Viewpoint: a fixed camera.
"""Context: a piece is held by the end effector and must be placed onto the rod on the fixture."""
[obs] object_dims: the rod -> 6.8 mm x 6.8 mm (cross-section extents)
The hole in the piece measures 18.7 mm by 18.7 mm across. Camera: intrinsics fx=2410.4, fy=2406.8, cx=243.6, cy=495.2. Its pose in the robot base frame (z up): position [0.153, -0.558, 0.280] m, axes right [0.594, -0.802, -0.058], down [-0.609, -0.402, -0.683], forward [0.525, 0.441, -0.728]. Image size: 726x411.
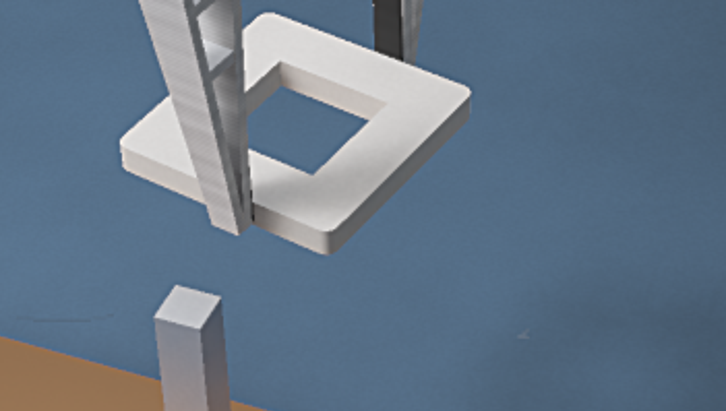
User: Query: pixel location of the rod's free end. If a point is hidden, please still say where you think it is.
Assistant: [187, 306]
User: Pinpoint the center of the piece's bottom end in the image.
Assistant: [297, 141]
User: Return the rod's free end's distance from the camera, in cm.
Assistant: 32.7 cm
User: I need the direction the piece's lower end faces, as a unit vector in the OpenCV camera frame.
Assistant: [0.06, 0.68, 0.73]
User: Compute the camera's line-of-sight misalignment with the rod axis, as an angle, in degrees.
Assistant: 48 degrees
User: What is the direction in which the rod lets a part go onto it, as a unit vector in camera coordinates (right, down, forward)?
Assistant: [0.06, 0.68, 0.73]
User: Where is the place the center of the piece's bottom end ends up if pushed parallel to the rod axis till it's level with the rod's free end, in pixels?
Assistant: [298, 166]
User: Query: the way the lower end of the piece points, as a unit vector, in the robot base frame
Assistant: [0.01, 0.00, -1.00]
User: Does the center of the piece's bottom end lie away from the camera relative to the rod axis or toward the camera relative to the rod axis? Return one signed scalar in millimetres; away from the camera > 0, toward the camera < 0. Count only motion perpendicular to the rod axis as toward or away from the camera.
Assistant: 27.9
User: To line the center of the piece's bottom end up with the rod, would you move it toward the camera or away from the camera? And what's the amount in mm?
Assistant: toward, 27.9 mm
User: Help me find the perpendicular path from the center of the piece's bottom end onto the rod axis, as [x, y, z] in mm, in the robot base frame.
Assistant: [-32.3, -4.7, 0.0]
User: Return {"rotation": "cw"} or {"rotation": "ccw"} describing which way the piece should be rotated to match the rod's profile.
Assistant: {"rotation": "ccw"}
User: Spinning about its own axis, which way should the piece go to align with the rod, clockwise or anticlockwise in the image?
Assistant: It should go anticlockwise.
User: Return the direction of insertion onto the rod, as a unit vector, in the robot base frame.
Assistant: [0.00, 0.00, -1.00]
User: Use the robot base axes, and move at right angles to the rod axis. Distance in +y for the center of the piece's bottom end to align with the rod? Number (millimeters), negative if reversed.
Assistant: -4.7
